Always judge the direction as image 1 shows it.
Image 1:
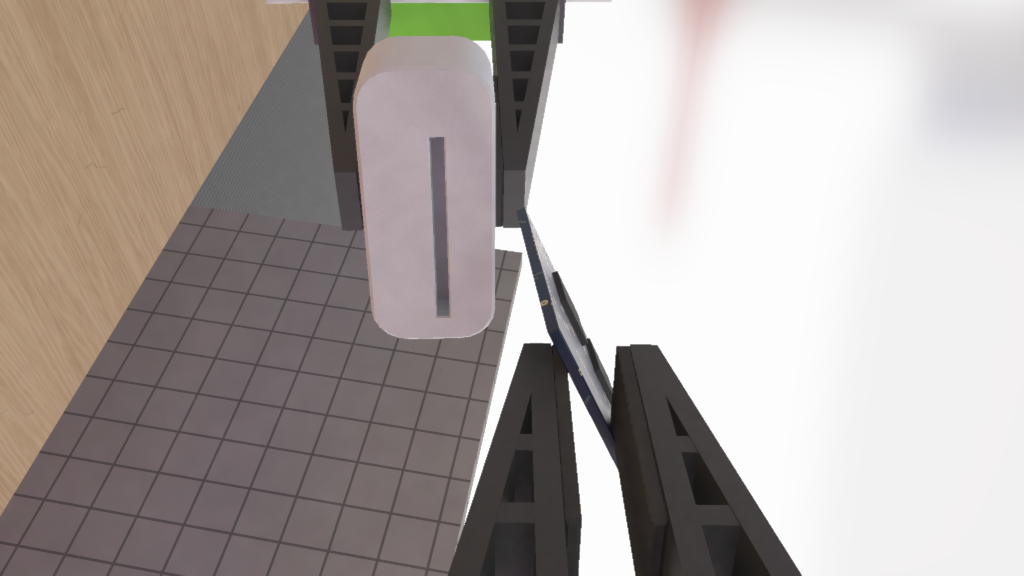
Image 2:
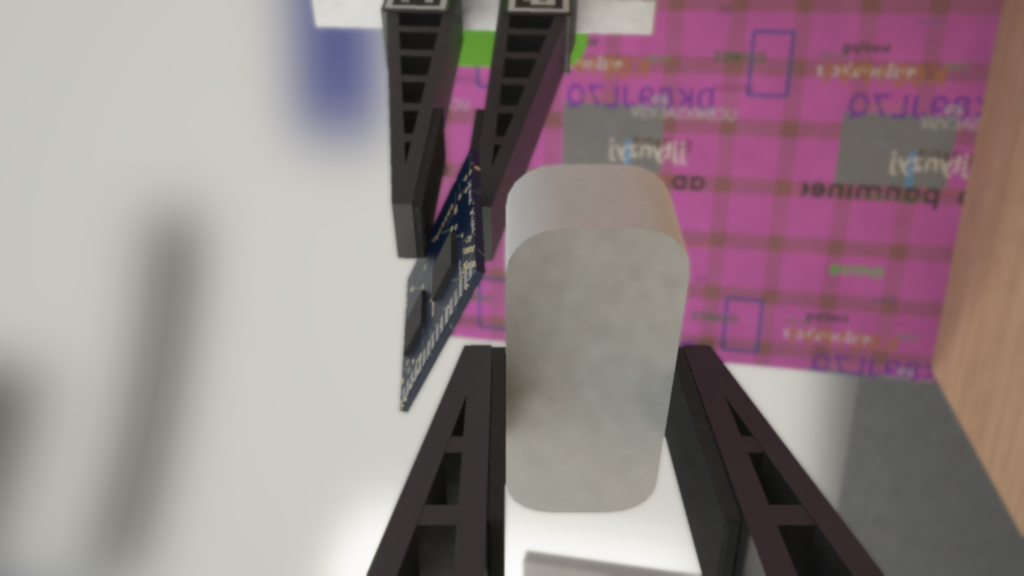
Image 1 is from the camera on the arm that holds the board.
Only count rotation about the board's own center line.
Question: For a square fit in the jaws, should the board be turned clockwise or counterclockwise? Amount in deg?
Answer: Clockwise, 24 degrees
